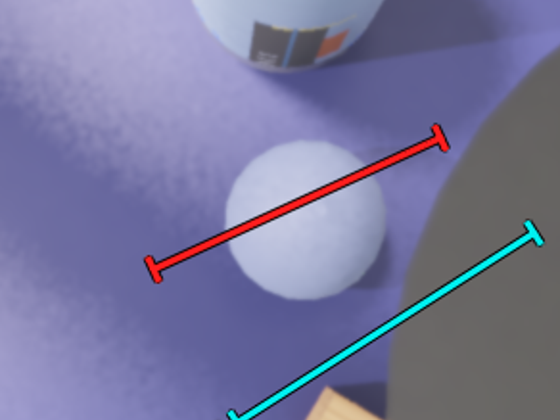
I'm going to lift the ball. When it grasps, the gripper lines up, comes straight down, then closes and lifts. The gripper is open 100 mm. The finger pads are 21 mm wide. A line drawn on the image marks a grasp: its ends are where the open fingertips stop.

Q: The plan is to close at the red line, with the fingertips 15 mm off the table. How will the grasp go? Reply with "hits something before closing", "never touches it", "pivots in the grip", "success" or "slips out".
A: success
